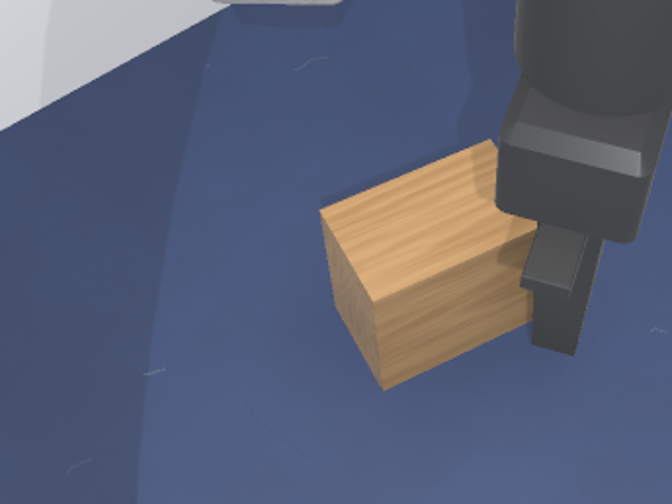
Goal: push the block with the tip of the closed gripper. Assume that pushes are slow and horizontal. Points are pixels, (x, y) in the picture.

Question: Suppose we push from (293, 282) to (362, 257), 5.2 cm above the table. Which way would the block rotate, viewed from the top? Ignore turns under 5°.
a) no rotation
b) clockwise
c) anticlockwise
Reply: a
